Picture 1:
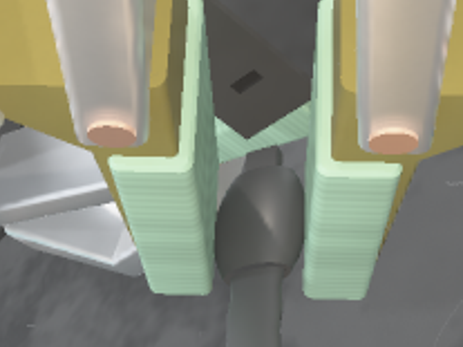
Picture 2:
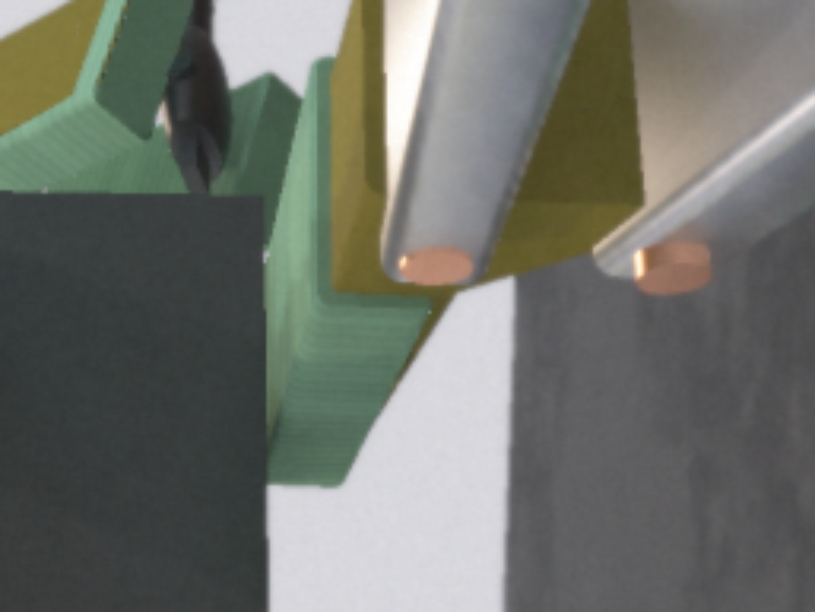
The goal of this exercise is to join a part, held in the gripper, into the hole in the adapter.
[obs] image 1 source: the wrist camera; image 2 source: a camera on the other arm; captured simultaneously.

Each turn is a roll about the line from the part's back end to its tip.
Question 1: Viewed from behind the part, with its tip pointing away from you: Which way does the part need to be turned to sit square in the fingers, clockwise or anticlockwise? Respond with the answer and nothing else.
Clockwise
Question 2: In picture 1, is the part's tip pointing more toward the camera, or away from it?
Away
